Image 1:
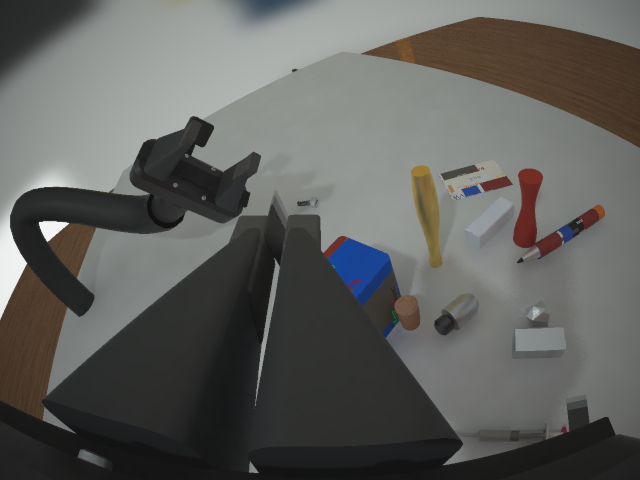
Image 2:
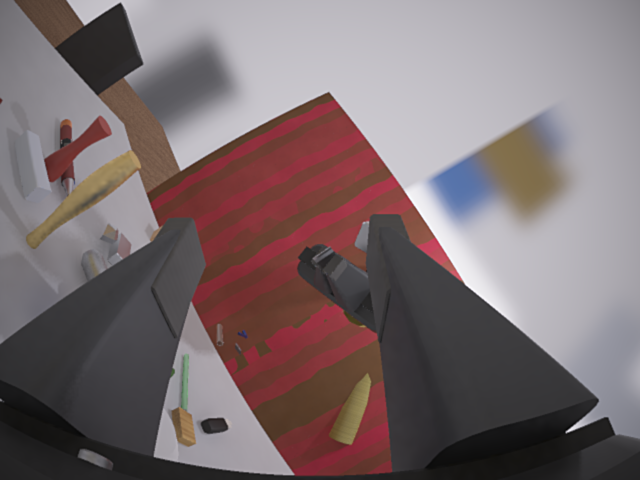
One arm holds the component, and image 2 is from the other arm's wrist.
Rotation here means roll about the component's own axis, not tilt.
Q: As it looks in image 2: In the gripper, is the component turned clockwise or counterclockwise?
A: clockwise

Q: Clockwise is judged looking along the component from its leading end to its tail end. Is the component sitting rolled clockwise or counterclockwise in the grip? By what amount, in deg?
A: 20° clockwise
